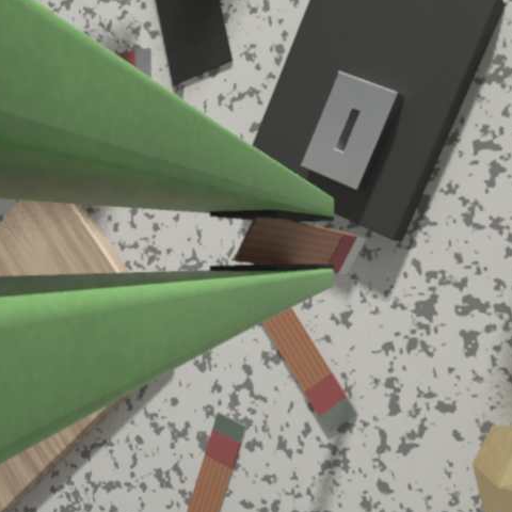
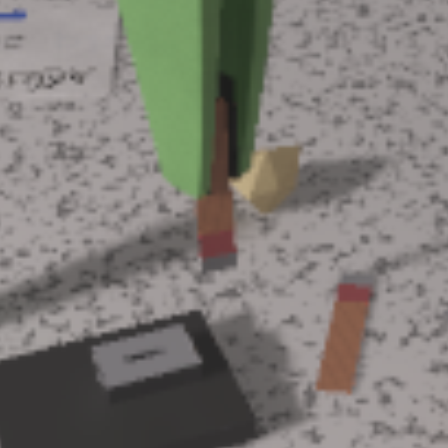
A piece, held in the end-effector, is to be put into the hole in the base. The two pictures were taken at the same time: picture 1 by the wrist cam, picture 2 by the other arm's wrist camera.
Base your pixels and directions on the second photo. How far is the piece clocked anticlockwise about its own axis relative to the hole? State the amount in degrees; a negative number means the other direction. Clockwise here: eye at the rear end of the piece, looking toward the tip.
-4
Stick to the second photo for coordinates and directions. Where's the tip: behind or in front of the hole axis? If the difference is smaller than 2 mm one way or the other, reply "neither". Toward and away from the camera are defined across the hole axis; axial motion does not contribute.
Behind
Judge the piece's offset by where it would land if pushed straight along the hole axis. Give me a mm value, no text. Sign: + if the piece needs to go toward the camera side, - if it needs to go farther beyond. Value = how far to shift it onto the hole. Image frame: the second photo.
18.4
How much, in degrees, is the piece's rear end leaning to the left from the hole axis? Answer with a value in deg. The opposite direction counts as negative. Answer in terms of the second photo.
1
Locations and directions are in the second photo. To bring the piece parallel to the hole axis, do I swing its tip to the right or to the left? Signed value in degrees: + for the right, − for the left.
-1
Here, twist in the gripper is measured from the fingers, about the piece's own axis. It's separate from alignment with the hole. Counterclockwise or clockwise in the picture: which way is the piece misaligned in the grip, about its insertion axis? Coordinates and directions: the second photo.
clockwise
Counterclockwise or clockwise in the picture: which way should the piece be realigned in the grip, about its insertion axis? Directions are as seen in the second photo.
counterclockwise
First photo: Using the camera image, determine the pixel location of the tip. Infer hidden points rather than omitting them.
[354, 255]
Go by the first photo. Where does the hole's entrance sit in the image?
[346, 129]
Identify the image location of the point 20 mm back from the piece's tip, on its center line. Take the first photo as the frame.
[307, 247]
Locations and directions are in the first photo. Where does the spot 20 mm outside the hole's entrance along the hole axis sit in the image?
[305, 109]
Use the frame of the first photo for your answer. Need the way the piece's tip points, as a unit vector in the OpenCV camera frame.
[0.47, 0.07, 0.88]
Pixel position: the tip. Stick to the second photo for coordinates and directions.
[219, 269]
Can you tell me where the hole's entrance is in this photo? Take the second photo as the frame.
[145, 354]
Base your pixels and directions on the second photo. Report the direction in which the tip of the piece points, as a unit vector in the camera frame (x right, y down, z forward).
[0.05, 0.66, 0.75]
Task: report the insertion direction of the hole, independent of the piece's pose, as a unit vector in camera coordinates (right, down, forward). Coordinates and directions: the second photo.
[0.04, 0.69, 0.72]
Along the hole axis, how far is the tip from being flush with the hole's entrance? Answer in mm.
5.7 mm
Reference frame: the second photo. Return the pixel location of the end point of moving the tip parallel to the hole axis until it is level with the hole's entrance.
[221, 290]
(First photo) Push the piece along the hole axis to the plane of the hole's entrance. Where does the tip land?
[364, 256]
